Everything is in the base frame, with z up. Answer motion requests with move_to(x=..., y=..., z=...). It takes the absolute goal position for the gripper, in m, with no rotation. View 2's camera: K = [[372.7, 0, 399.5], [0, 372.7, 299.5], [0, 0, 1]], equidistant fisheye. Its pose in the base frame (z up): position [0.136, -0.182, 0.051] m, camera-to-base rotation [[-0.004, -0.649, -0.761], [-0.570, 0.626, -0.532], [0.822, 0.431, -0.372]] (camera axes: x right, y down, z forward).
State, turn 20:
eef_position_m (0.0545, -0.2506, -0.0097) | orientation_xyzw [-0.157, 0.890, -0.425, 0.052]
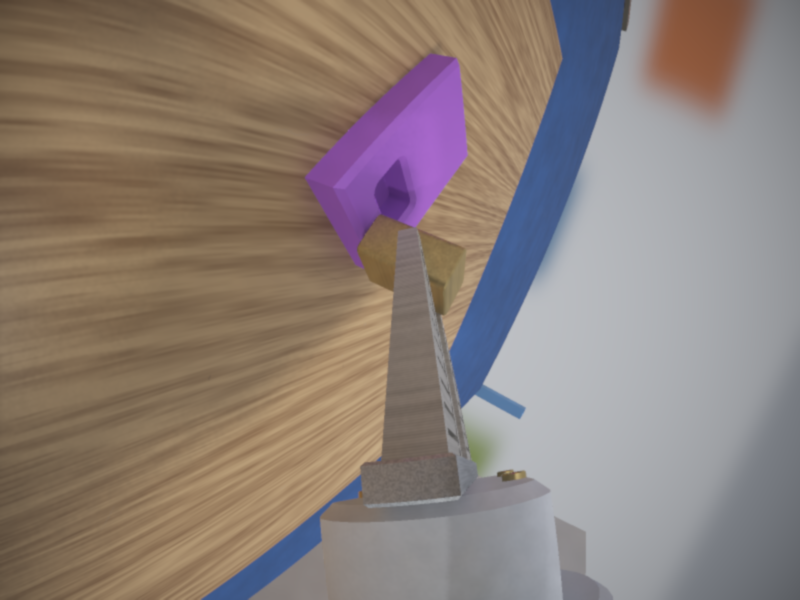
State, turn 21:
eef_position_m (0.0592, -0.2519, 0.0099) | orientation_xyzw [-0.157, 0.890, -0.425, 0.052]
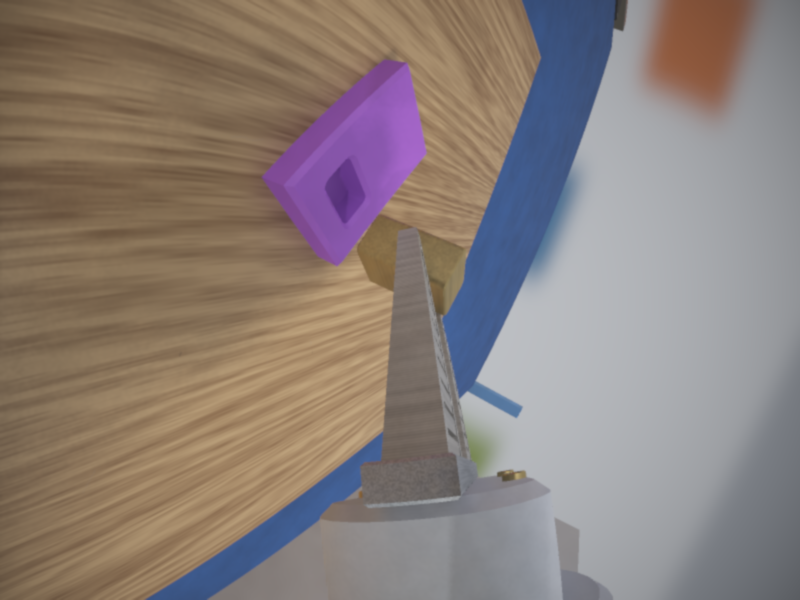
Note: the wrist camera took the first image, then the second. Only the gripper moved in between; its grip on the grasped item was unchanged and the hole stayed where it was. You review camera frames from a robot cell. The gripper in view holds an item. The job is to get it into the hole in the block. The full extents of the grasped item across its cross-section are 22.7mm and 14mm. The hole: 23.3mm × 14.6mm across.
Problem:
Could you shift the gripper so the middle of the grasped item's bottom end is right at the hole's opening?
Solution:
move_to(x=0.0634, y=-0.2671, z=-0.0125)
